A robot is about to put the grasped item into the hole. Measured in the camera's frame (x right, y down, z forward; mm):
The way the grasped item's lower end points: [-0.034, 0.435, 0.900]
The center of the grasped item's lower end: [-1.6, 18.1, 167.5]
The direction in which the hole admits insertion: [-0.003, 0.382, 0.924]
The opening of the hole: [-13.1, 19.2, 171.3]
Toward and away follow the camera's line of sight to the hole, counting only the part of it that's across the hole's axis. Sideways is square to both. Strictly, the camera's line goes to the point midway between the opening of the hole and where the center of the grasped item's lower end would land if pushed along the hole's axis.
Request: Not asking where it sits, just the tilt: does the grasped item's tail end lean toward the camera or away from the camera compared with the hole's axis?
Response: away

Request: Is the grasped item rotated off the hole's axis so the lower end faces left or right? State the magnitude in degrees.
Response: 2 degrees left

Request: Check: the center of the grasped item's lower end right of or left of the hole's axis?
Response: right

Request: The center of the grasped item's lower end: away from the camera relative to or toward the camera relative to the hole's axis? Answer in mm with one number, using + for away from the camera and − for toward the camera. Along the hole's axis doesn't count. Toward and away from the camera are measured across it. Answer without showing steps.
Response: -2.2
